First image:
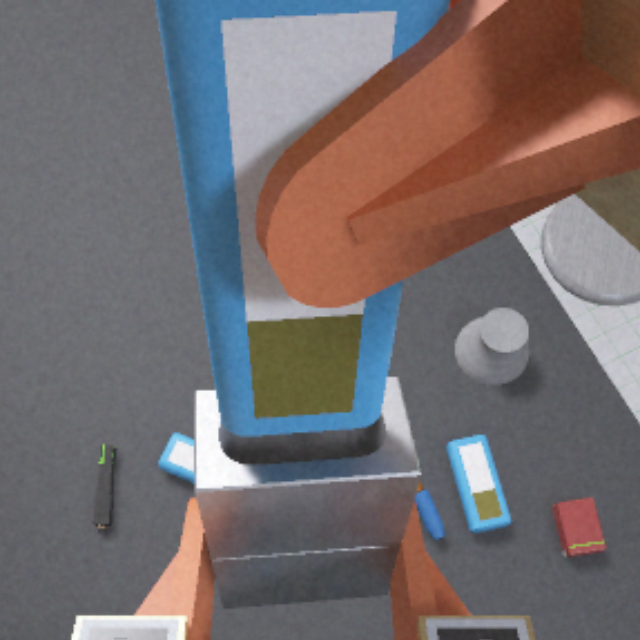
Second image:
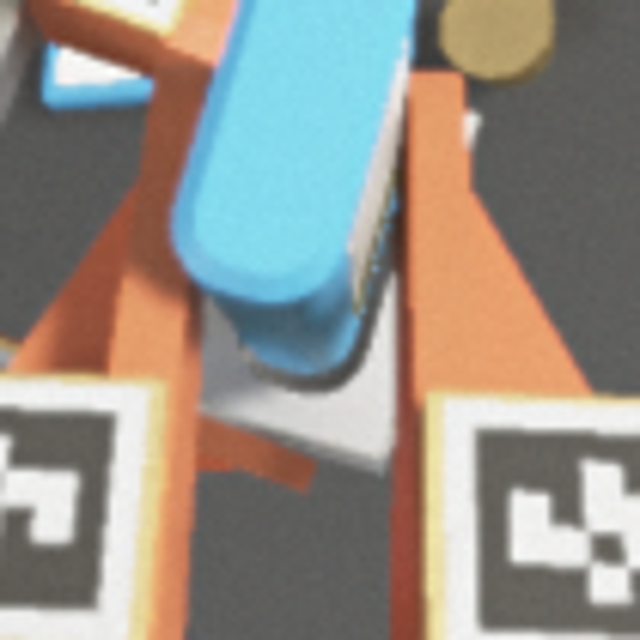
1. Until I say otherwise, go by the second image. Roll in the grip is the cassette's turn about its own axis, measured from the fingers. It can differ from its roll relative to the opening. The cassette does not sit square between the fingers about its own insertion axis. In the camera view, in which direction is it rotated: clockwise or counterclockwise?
Clockwise

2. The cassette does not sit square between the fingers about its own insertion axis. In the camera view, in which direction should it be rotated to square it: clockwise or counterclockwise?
Counterclockwise
